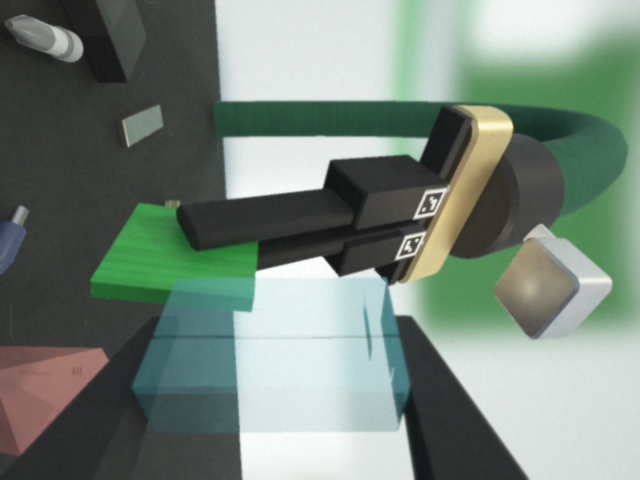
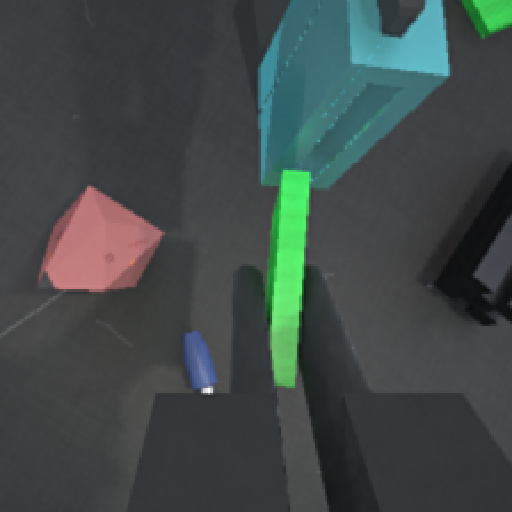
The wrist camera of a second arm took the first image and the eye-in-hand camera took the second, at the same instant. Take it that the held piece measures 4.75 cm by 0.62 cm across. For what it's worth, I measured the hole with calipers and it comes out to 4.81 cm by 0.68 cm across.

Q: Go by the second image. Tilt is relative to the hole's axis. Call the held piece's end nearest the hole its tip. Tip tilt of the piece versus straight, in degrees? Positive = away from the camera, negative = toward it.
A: -3°
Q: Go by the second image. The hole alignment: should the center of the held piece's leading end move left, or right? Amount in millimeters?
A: 12 mm right
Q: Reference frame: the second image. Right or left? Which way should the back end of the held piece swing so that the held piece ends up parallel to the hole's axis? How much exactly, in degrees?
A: 6° right
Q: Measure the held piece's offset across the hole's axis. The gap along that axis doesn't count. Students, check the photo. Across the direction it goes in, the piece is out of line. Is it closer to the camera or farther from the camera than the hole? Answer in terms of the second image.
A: Farther
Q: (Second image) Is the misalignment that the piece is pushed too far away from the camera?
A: Yes
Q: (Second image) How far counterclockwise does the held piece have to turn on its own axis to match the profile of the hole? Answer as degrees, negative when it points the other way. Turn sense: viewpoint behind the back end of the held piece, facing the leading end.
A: -13
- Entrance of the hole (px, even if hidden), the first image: (283, 300)
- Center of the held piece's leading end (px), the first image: (175, 297)
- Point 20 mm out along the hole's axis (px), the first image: (287, 258)
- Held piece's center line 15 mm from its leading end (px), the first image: (184, 268)
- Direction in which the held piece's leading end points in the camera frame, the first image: [0.10, 0.54, -0.84]
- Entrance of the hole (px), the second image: (335, 141)
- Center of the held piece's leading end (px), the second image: (288, 197)
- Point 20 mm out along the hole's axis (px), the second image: (339, 227)
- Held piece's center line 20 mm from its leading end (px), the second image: (282, 269)
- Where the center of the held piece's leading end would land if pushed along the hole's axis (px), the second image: (288, 191)
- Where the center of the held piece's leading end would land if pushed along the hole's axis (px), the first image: (173, 302)
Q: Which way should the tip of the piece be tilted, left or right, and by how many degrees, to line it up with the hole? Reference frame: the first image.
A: Left, 3 degrees
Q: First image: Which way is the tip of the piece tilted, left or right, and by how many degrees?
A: Right, 3 degrees
